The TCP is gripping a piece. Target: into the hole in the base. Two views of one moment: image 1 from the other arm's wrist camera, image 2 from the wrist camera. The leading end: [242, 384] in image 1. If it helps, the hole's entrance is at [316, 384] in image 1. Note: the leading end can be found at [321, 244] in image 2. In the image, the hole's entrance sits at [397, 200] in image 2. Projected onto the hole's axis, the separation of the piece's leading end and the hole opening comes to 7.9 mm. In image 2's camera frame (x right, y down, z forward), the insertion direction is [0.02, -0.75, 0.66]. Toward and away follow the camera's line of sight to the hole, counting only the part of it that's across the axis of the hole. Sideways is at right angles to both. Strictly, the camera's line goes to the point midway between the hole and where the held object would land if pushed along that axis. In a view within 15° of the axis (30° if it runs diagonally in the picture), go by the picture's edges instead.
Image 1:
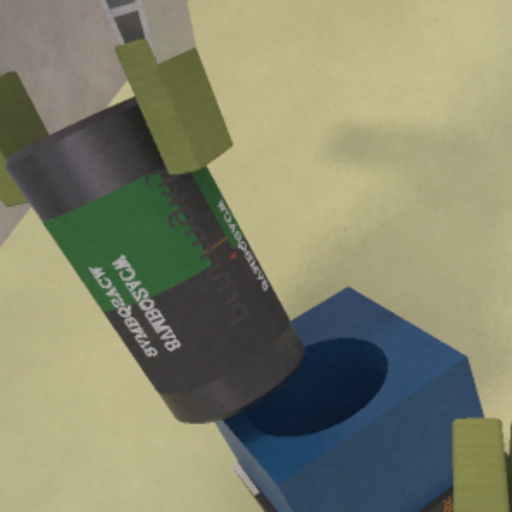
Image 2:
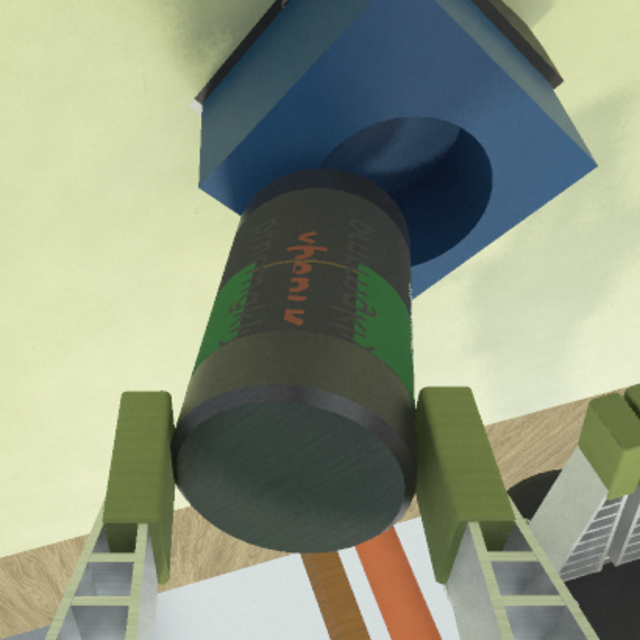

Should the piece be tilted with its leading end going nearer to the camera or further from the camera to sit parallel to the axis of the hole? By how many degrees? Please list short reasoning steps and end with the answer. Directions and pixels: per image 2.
Leading end at [321, 244]
50 mm back along its center line: [304, 366]
If it were straight, that would be at [340, 390]
The difference has a component of 25.6 px nearer to the camera
At about 3.03 px/mm, that's 25.6 / 3.03 = 8.4 mm
Its back end leans asin(8.4 / 50) = 10° that way, so its leading end points further from the camera
Answer: Nearer, 10 degrees
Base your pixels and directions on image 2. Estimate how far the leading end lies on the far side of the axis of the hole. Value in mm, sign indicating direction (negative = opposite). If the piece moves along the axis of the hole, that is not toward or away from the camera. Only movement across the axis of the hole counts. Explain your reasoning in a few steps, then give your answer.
Image 2: leading end at [321, 244], hole at [397, 200]
Image 1: leading end at [242, 384], hole at [316, 384]
Let g be the gap along the axis, d the offset away from image 2's camera, and s the offset to the right in image 2
s ≈ -21.2 mm
In image 2 it looks 5.2 mm out along the axis: 0.61 g + 0.79 d + 0.07 s = 5.2
In image 1 it looks 9.4 mm out along the axis: 0.83 g - 0.52 d - 0.19 s = 9.4
Solving: g = 7.9 mm, d = 2.3 mm
Answer: 2.3
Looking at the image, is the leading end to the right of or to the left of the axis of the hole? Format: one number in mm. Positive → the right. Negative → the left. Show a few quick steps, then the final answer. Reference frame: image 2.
Leading end at [321, 244], hole at [397, 200]
Gap along the axis ≈ 7.9 mm
Pushed straight in, it lands at [318, 226]
Its miss has a component of 81.9 px to the left
Scale that way ≈ 3.87 px/mm
Offset = 81.9 / 3.87 = 21.2 mm
Answer: -21.2
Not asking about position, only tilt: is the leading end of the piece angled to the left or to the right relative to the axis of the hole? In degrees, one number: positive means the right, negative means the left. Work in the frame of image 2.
7
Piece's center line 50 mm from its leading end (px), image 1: [154, 238]
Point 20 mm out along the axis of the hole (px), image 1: [292, 333]
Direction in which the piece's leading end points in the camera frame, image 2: [0.19, -0.65, 0.73]
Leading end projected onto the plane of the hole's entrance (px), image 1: [252, 402]
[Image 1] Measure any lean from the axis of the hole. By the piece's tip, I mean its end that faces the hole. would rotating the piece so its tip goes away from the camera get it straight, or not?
yes
